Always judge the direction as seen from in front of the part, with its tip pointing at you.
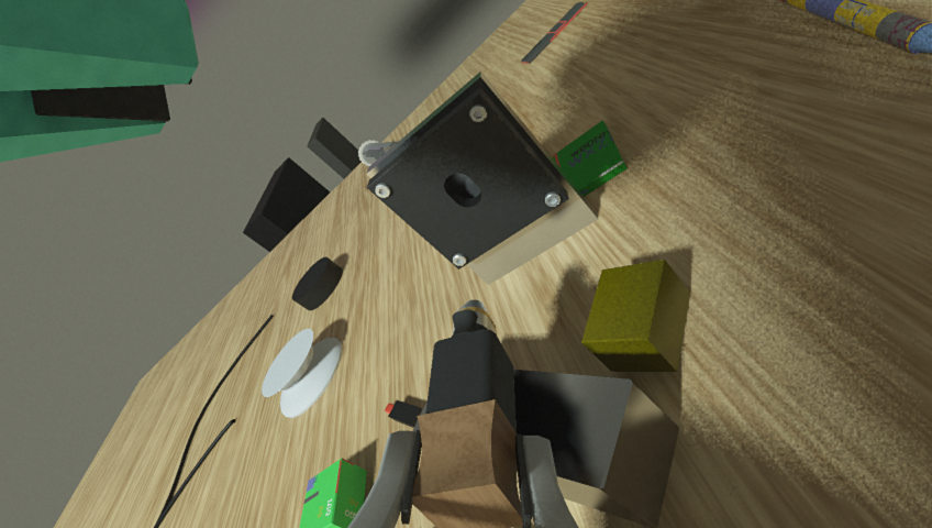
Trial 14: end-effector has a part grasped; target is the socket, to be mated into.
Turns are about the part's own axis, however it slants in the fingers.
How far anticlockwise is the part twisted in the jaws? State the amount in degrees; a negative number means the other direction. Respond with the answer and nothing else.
-23.6
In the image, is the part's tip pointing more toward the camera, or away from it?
away
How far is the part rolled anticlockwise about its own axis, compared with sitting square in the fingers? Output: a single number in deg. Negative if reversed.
-23.6
